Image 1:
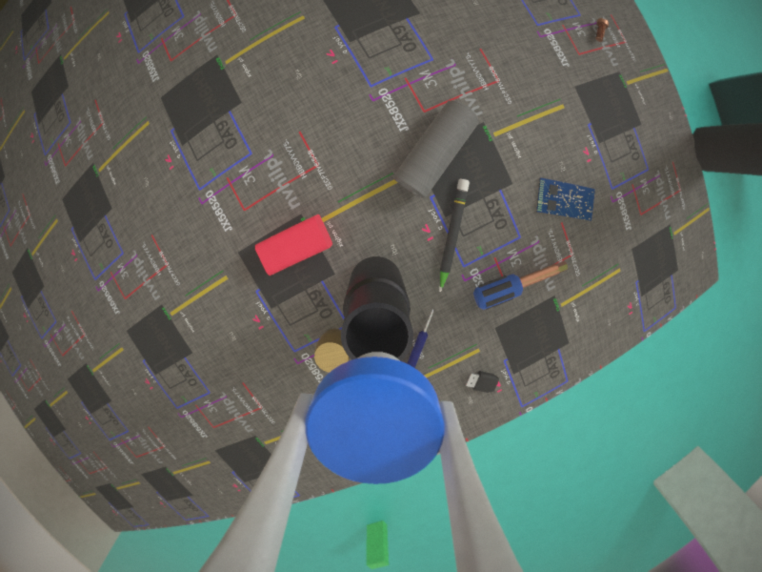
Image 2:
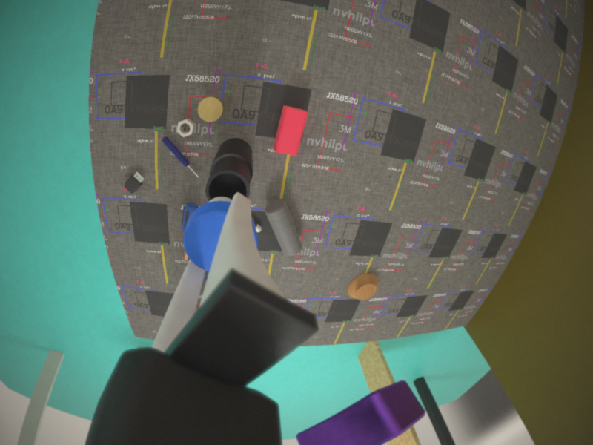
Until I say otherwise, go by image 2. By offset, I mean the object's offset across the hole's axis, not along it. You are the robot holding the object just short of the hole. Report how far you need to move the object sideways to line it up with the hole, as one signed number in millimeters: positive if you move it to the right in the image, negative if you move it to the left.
+1 mm
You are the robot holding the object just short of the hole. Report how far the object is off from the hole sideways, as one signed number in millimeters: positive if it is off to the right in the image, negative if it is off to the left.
-1 mm
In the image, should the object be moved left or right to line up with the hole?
Right
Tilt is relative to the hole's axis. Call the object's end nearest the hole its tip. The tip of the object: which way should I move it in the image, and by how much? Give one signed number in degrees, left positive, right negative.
-4°
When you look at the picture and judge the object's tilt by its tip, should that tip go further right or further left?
The tip should go further right.
